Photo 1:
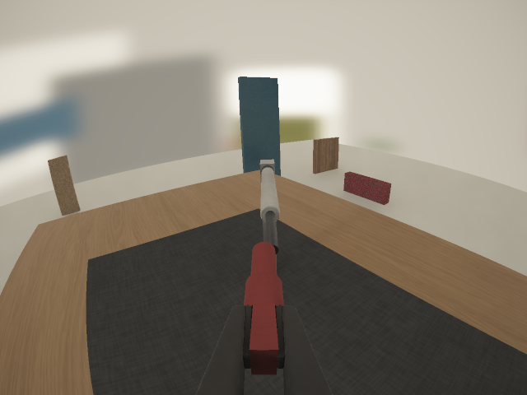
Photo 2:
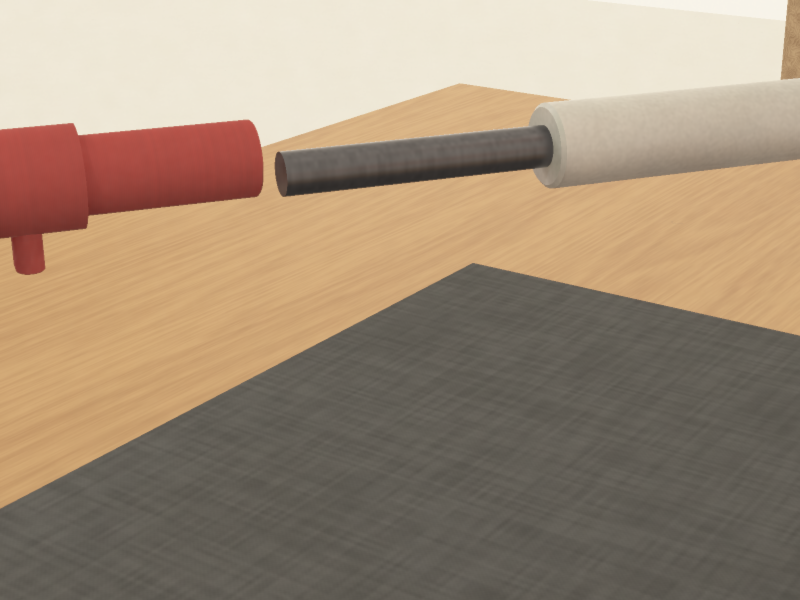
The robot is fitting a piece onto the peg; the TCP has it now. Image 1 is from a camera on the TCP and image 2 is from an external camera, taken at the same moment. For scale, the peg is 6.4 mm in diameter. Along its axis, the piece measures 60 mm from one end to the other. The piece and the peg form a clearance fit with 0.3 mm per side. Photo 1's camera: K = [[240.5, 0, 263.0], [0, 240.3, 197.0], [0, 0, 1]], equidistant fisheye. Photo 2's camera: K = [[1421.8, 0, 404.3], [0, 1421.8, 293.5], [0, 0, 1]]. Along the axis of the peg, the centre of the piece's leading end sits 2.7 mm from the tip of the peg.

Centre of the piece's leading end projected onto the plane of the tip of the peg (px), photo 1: (263, 248)
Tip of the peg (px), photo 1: (272, 250)
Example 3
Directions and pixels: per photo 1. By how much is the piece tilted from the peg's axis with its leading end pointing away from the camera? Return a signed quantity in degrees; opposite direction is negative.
0
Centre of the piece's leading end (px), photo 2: (253, 158)
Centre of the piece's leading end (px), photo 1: (263, 251)
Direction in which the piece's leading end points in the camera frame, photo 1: [0.00, -0.36, 0.93]
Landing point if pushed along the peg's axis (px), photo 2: (272, 156)
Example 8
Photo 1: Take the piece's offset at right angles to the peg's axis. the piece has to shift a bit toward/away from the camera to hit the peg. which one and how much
away, 1.5 mm
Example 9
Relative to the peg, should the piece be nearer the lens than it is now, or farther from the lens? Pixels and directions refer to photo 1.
Farther
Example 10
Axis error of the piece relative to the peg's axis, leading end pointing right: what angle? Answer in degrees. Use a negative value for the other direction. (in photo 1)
0
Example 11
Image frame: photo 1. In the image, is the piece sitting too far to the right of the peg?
No
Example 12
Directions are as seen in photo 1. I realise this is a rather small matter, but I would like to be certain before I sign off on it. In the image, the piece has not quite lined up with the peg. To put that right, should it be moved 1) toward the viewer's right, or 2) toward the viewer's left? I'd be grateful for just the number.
1
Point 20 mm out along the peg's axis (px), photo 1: (273, 276)
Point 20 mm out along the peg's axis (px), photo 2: (138, 189)
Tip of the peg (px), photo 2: (280, 174)
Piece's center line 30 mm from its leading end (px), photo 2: (37, 180)
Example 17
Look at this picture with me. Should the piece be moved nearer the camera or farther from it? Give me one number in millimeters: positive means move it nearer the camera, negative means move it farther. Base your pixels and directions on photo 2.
+3.5 mm
